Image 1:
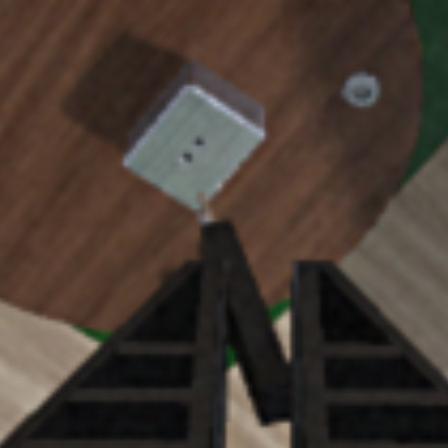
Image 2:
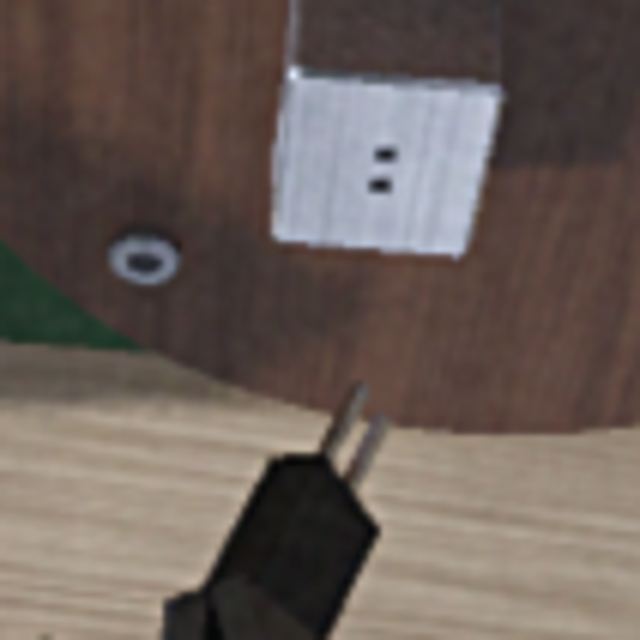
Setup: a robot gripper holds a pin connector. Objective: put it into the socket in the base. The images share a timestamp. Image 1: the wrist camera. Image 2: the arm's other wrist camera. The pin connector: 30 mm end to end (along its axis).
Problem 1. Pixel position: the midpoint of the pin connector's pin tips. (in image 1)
(200, 203)
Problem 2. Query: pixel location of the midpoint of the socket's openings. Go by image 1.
(193, 150)
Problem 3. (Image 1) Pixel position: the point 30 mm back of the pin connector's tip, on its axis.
(278, 405)
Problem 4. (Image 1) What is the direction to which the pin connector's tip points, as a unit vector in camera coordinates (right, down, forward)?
[-0.30, -0.63, 0.72]
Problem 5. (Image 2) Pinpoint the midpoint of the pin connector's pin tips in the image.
(372, 403)
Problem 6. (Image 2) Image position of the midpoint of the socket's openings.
(383, 170)
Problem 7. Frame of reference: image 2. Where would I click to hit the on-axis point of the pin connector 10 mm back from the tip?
(298, 548)
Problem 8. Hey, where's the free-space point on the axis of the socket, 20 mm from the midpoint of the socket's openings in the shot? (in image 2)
(378, 464)
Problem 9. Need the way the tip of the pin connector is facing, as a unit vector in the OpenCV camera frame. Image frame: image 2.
[0.35, -0.75, 0.56]
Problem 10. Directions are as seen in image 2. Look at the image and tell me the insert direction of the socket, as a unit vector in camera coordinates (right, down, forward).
[0.00, -0.82, 0.58]
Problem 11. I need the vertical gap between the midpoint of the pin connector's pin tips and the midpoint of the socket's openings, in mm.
14.6 mm
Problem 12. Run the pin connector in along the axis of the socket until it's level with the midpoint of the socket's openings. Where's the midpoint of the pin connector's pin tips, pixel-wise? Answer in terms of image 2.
(375, 195)
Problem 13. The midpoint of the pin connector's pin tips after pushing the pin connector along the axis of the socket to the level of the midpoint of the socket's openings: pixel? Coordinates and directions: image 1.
(204, 139)
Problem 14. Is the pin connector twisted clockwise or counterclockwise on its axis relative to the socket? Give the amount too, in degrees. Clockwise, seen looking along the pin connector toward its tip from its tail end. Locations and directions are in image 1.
Can't tell exactly from this view: probably between 11.0 degrees counterclockwise and 44.0 degrees counterclockwise. I'd look again from closer, or from another side.
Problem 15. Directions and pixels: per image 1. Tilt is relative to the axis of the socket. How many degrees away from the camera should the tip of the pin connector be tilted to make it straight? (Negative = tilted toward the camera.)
10.8°
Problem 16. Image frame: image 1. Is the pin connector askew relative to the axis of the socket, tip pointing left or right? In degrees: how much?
Left, 18.2 degrees
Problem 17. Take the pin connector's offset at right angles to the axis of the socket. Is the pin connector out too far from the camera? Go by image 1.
No
